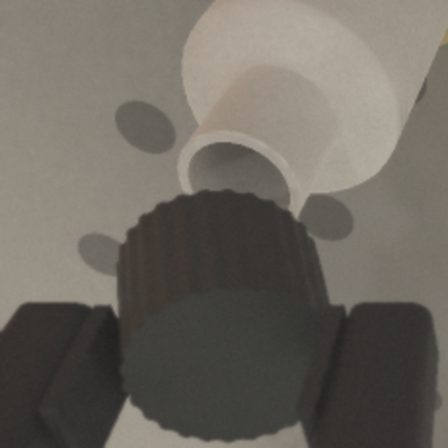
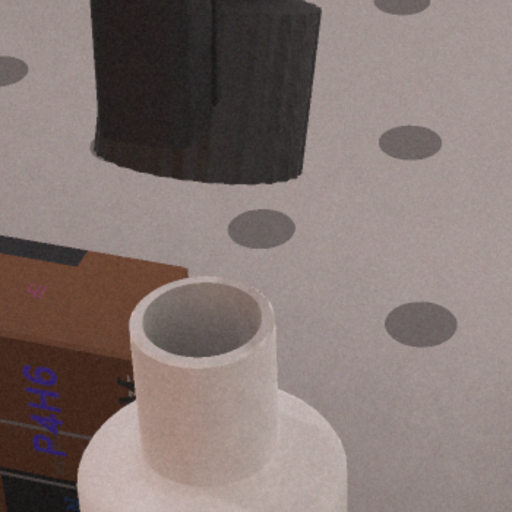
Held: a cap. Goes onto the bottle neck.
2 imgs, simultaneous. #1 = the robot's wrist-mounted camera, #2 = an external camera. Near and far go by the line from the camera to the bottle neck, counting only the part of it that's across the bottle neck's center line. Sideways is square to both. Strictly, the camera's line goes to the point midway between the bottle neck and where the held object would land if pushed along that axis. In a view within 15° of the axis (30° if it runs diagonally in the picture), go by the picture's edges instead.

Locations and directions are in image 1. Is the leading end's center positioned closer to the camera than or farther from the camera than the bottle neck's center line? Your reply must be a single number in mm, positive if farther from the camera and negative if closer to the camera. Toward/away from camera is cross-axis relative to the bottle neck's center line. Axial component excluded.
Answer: -3

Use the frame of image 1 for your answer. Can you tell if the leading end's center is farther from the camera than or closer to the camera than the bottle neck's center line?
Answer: closer

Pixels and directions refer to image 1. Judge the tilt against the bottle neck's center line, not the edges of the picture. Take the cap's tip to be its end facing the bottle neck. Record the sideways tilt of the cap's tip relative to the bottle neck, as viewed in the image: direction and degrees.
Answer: Left, 20°

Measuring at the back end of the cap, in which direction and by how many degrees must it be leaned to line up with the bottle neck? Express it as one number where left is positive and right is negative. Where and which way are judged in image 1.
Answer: +20°

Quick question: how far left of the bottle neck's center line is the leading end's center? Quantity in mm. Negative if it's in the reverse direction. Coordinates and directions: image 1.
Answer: -3

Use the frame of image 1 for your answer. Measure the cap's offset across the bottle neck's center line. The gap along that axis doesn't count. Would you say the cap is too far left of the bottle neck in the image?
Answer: No
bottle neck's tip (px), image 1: (239, 186)
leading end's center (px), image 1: (221, 269)
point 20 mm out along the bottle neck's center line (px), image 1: (179, 285)
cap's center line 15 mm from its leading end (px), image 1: (234, 357)
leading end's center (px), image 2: (198, 160)
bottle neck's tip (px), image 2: (202, 318)
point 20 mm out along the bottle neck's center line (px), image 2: (191, 163)
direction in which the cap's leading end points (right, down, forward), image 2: [-0.13, 0.97, 0.23]
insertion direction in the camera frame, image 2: [0.00, 0.81, 0.59]
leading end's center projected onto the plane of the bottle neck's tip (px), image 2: (207, 294)
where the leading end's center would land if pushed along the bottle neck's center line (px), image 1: (270, 183)

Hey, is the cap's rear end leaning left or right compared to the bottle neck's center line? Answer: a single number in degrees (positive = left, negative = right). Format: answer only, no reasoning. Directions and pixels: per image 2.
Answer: -10
